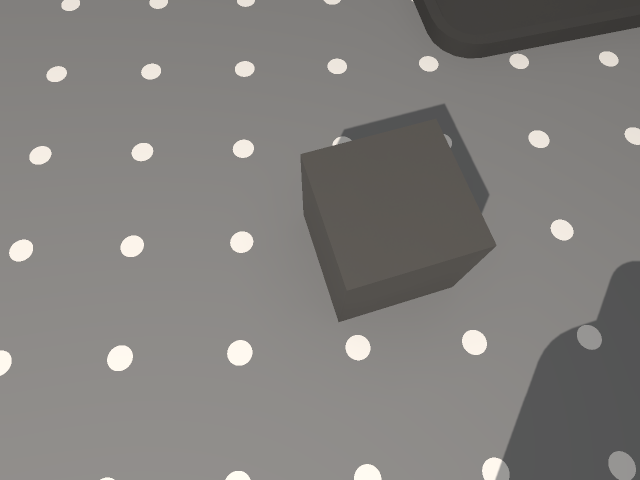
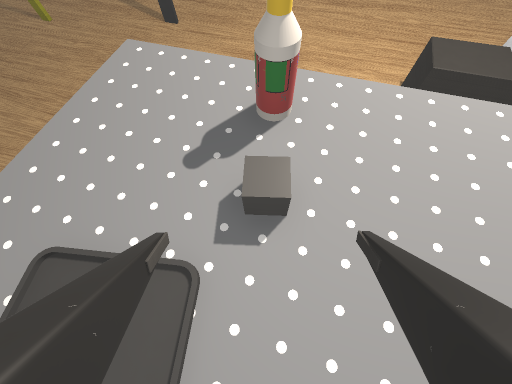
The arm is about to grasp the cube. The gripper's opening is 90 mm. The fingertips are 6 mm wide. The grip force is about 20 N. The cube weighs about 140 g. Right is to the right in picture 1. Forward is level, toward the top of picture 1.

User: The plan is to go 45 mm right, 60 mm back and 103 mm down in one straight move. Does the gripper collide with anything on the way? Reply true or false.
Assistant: false
